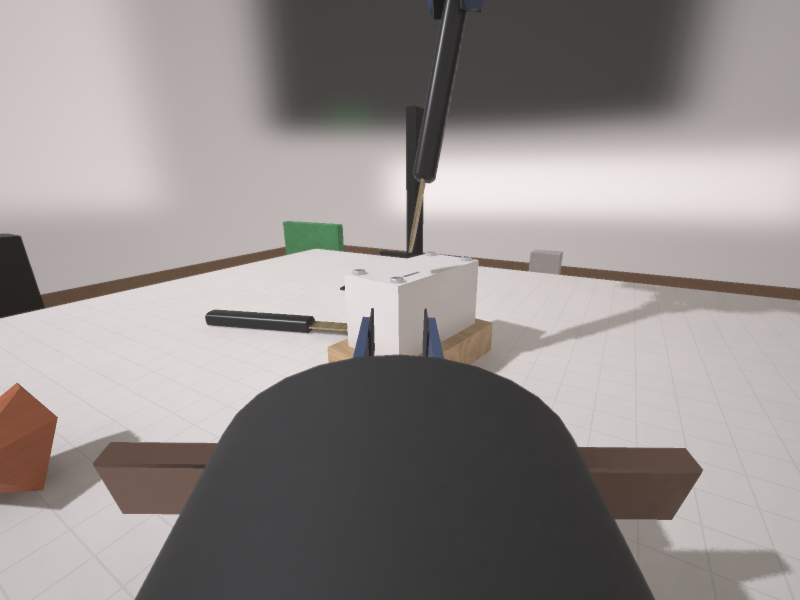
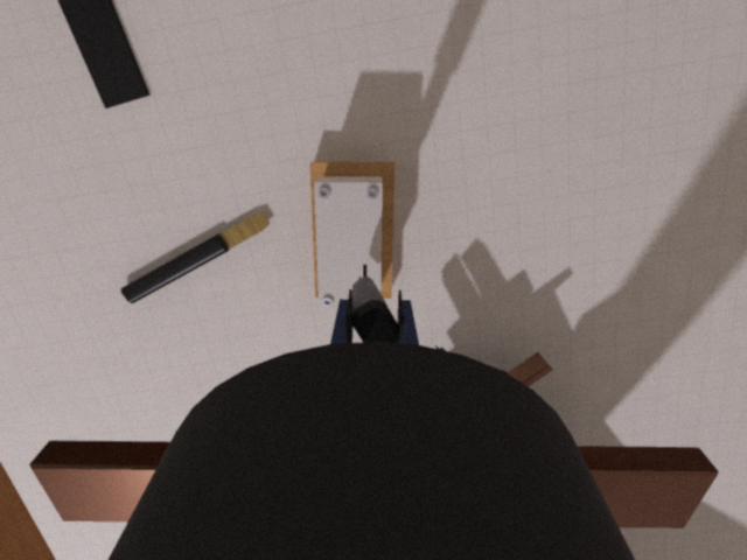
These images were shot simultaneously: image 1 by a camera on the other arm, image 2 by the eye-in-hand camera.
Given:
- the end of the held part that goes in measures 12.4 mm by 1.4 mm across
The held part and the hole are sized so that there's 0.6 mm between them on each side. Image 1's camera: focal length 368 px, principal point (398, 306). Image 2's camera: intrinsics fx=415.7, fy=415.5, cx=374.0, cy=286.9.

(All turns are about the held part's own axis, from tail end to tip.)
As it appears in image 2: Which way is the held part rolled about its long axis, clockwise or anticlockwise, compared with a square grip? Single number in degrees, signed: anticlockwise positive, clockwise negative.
32
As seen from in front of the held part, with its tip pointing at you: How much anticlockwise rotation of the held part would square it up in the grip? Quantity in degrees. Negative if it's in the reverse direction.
32
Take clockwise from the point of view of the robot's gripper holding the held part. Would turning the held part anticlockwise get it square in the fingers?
no
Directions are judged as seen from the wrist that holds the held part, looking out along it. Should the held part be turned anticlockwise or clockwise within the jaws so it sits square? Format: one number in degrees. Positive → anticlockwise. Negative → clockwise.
-32
